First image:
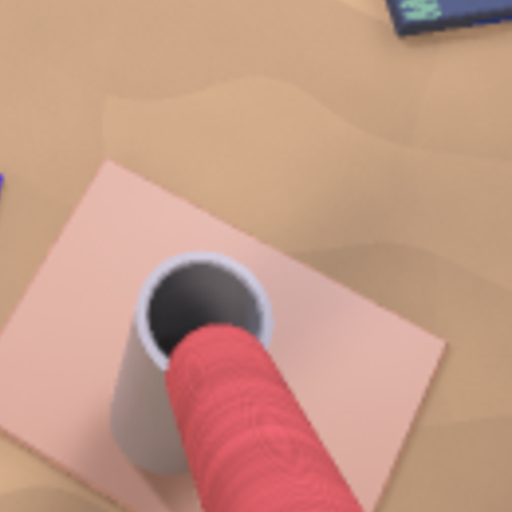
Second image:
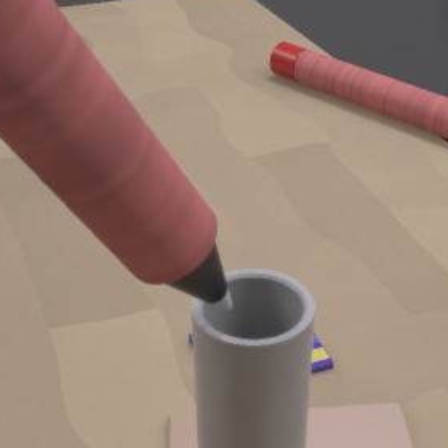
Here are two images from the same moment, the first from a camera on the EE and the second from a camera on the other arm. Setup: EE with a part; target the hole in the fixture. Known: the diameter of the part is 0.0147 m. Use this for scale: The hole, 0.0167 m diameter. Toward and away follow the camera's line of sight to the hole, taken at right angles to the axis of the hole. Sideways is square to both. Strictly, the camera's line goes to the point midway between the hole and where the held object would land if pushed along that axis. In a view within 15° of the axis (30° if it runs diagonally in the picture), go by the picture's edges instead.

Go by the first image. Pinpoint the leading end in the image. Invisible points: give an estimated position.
(205, 345)

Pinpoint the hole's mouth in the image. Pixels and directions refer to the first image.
(204, 317)

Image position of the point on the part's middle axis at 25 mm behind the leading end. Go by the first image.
(226, 393)

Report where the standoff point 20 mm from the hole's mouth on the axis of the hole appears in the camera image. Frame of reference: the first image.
(222, 272)

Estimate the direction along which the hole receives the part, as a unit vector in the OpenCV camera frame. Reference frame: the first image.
[-0.03, 0.52, 0.85]

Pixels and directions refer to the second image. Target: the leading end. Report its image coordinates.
(228, 306)

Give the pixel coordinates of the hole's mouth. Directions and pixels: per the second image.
(253, 304)

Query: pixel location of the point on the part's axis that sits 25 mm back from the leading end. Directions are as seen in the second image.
(147, 213)

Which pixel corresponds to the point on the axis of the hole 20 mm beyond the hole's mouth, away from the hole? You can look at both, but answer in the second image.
(254, 199)

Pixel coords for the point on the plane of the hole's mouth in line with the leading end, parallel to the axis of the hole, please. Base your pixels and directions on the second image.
(228, 313)

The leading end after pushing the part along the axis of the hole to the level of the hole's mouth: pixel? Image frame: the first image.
(204, 348)

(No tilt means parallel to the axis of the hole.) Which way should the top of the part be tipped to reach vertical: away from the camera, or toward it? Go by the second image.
away

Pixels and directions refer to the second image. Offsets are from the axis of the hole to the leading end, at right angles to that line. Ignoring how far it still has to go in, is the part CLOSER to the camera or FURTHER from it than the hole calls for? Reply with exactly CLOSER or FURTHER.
CLOSER

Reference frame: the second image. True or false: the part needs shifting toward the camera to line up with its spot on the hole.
False

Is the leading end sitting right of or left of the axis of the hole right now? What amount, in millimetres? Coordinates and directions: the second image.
Left, 4.1 mm

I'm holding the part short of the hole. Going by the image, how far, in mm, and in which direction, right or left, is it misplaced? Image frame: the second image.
4.1 mm, left
